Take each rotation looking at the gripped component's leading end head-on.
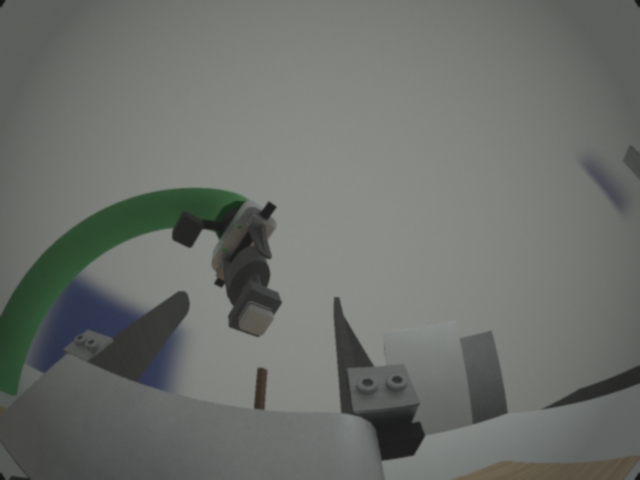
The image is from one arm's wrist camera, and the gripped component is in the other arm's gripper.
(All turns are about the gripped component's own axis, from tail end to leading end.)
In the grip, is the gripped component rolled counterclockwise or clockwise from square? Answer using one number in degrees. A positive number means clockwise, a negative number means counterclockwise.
-3
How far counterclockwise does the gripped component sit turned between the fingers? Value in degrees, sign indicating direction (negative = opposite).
3
